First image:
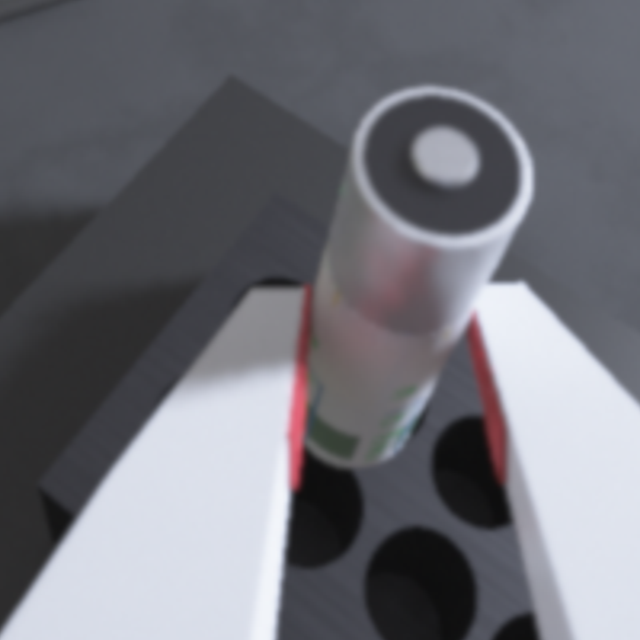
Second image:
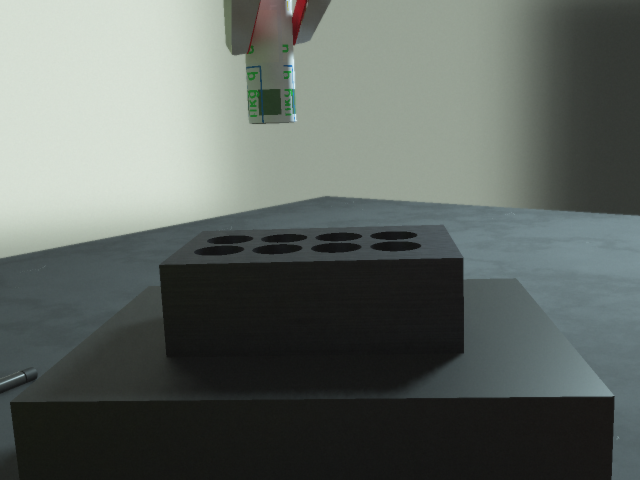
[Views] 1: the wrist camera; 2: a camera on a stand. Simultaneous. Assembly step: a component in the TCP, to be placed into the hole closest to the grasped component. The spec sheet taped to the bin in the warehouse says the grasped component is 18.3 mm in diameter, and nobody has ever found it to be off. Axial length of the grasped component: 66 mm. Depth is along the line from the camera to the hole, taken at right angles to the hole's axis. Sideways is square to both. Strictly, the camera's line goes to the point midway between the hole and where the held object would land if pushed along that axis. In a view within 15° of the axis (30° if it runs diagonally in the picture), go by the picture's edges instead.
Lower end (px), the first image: (351, 400)
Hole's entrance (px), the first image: (308, 504)
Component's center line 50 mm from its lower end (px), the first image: (415, 233)
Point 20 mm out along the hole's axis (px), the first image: (322, 468)
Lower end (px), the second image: (272, 123)
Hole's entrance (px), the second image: (277, 249)
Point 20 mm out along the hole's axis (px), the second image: (274, 199)
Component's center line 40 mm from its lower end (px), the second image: (267, 15)
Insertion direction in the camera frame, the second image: [0.04, 0.98, 0.18]
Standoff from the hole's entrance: 49.5 mm
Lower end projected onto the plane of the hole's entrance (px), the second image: (278, 248)
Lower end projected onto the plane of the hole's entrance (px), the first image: (313, 503)
